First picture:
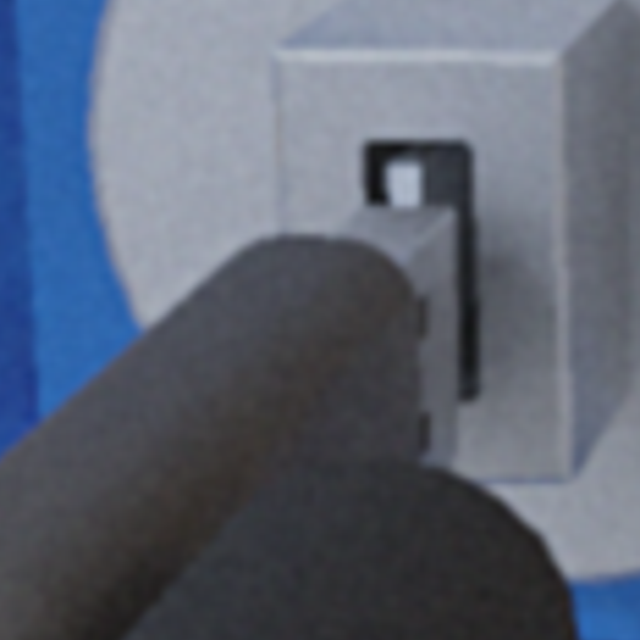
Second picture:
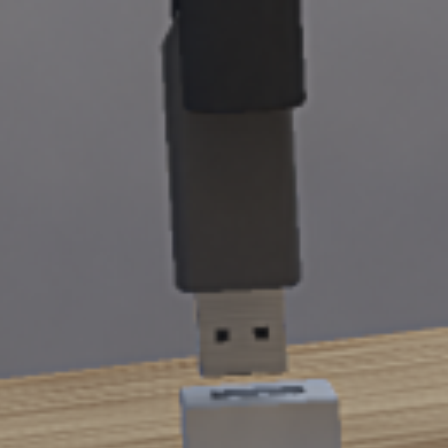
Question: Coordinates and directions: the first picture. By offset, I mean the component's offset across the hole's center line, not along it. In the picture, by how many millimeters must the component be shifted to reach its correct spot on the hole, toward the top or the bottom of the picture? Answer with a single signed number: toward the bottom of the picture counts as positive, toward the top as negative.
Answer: -2 mm
